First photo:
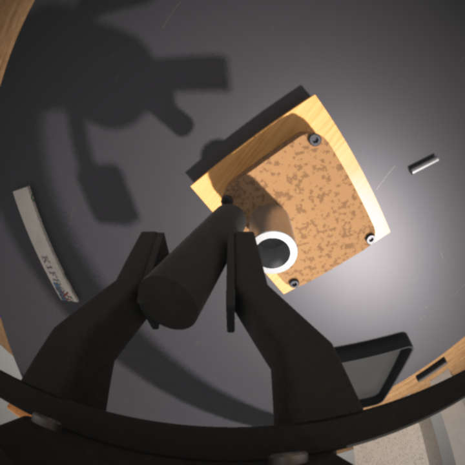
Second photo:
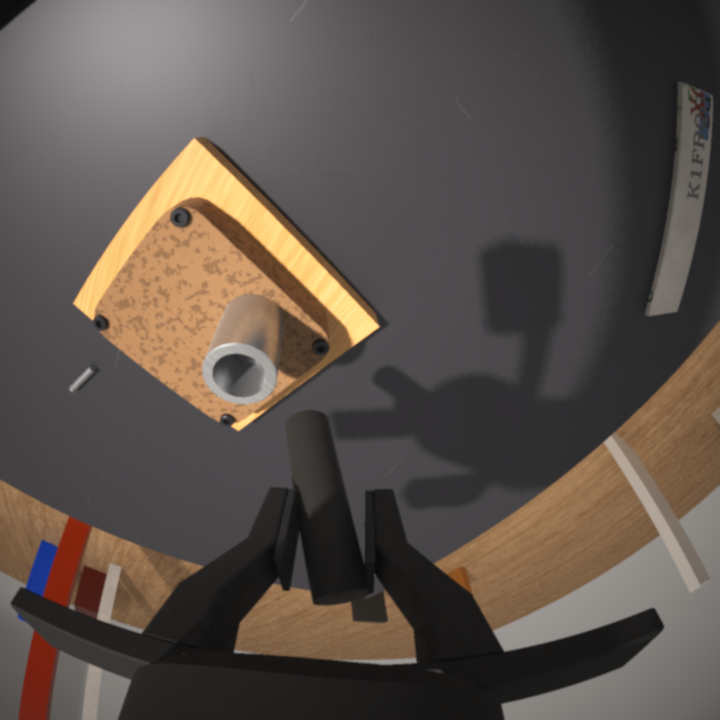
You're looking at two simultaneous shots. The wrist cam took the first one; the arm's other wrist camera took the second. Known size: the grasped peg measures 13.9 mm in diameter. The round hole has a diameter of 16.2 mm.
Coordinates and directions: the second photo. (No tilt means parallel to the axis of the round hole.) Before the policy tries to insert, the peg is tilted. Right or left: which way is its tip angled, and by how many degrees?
Left, 8 degrees
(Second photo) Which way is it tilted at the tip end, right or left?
left
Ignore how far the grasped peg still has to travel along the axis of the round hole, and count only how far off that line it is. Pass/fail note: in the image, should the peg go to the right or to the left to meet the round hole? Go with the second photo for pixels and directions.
To the left
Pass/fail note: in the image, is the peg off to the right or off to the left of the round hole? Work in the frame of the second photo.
Off to the right
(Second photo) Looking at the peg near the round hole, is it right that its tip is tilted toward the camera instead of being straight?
Yes
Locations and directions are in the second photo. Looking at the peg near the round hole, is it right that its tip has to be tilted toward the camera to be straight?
No
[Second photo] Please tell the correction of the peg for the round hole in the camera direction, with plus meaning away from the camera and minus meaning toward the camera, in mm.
-12 mm
